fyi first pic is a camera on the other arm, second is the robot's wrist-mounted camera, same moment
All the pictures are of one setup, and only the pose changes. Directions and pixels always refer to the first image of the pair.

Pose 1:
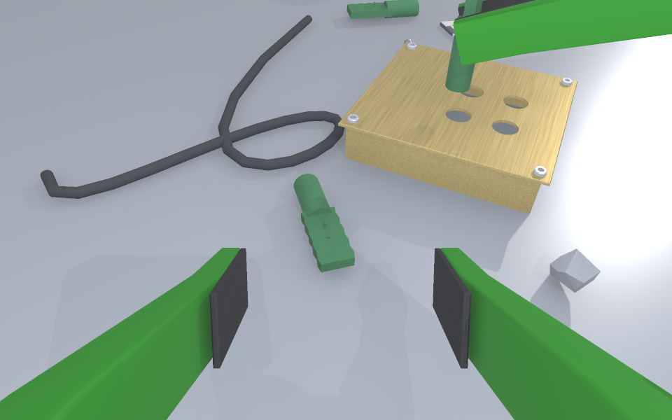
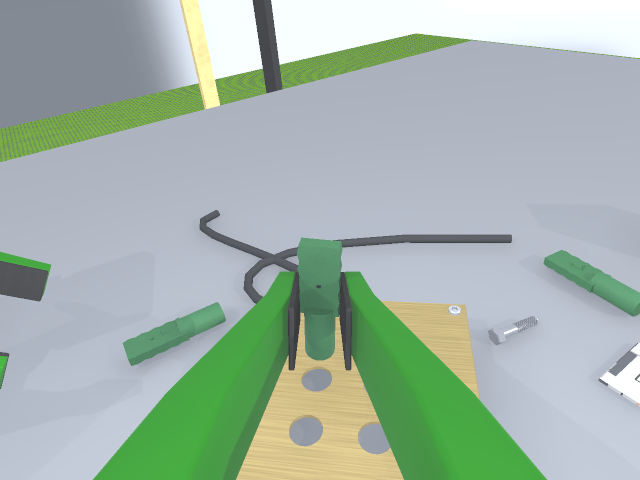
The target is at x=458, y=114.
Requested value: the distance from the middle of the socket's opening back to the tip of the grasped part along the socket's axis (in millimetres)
13.6 mm

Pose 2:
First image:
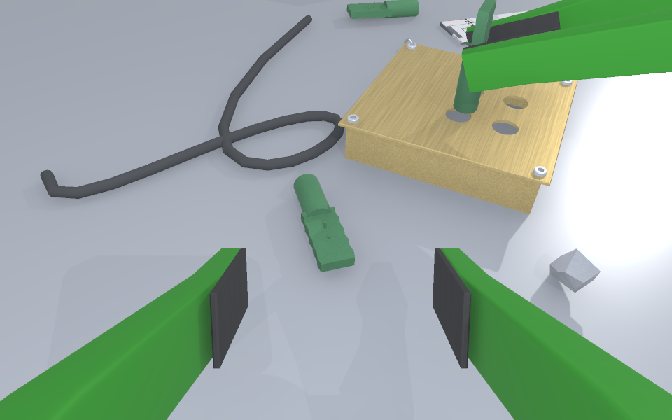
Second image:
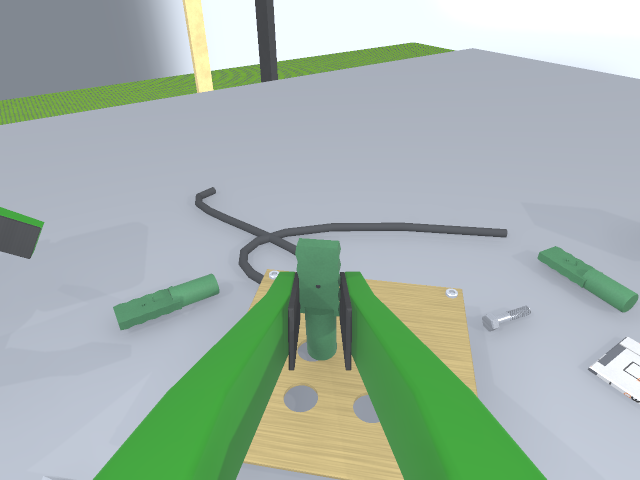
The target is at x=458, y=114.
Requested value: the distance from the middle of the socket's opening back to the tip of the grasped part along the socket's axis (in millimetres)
2.6 mm

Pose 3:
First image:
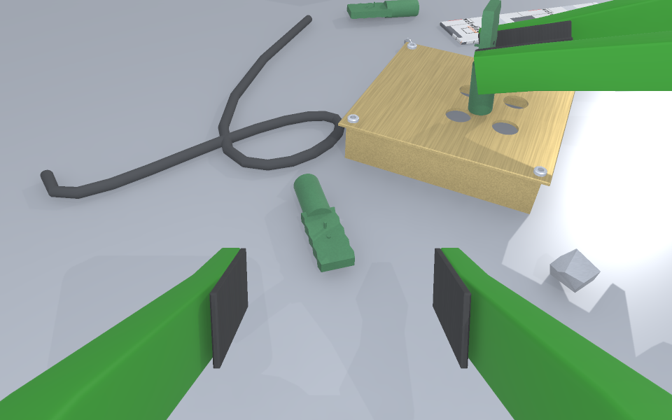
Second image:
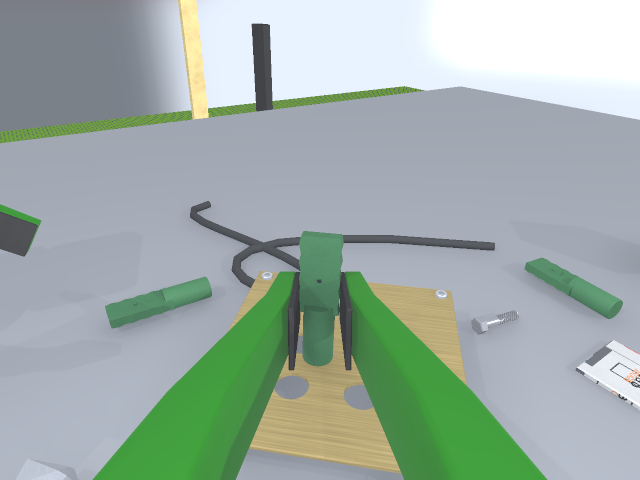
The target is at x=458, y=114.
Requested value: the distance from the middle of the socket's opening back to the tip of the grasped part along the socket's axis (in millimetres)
1.7 mm

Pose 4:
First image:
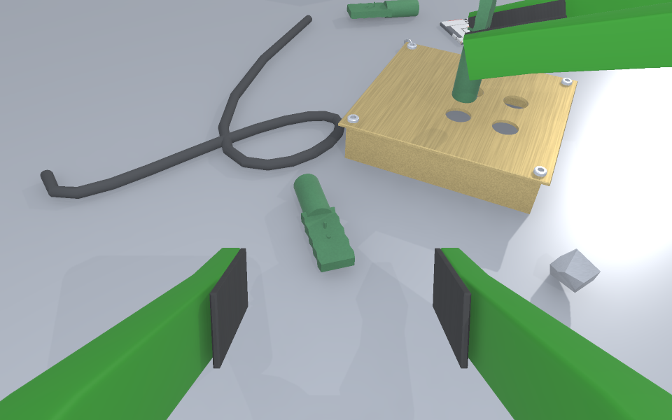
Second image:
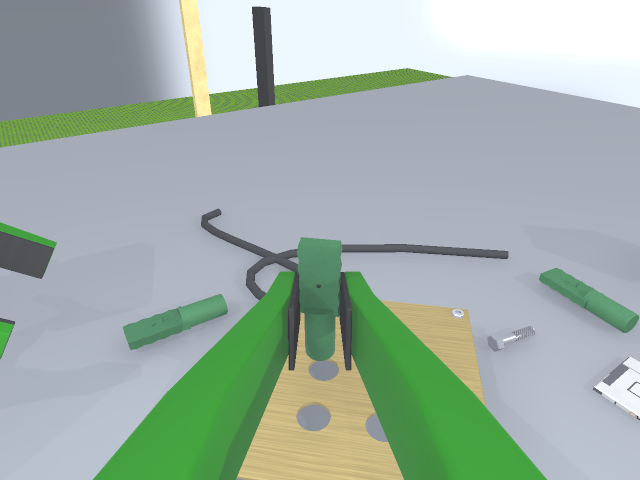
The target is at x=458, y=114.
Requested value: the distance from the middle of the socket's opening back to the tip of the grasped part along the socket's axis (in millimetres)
11.4 mm
